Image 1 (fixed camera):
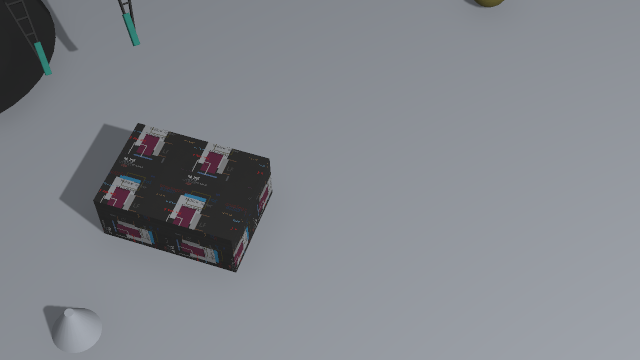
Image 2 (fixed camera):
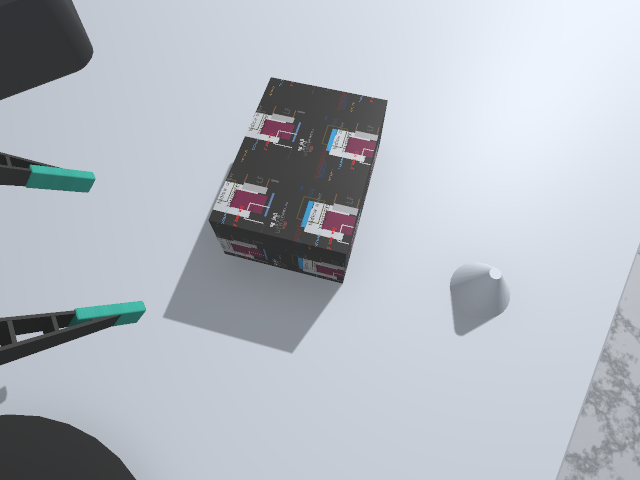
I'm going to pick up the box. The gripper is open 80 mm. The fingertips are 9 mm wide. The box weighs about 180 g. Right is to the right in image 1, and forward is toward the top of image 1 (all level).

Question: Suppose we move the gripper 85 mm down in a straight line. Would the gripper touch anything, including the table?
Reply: No.
